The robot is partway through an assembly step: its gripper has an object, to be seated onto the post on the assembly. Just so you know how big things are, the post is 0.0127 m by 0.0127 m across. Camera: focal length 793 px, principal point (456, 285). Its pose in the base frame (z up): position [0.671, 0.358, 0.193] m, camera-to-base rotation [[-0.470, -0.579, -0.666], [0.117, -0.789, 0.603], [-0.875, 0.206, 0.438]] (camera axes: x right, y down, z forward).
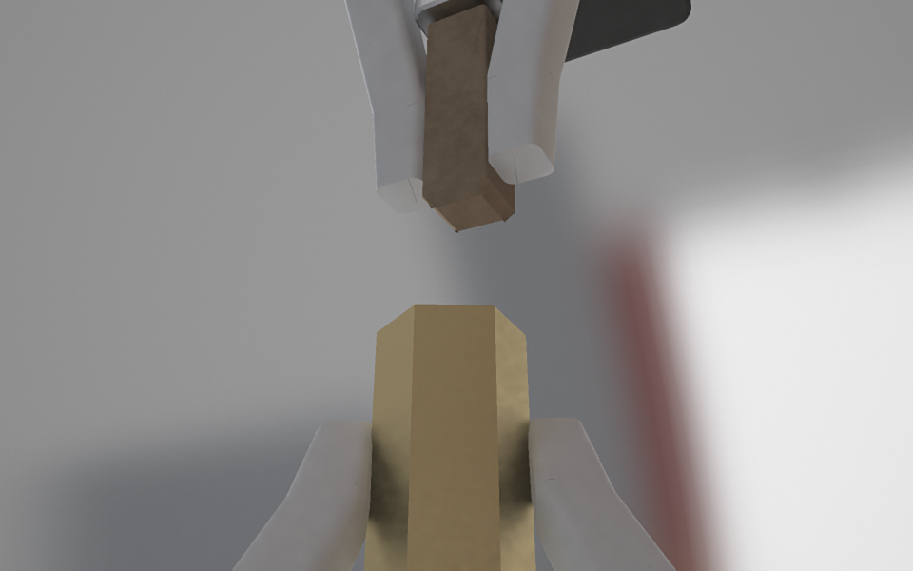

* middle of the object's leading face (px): (451, 332)
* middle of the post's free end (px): (469, 214)
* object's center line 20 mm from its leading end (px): (451, 447)
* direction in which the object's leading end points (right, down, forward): [0.00, -0.89, 0.46]
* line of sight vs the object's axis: 66°
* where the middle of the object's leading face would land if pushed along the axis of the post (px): (452, 234)

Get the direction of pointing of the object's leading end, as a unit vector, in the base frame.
[0.20, 0.98, 0.02]

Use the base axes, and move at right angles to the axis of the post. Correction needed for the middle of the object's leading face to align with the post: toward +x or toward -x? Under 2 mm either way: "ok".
+x

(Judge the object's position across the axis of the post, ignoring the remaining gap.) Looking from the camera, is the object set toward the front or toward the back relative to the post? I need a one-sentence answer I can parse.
It is set toward the back.

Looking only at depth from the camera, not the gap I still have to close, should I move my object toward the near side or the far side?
Toward the near side.

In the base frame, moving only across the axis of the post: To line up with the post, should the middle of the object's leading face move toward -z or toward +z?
-z

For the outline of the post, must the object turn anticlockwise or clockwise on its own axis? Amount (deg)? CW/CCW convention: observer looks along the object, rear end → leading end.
0°

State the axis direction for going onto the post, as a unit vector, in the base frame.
[0.21, 0.98, 0.01]
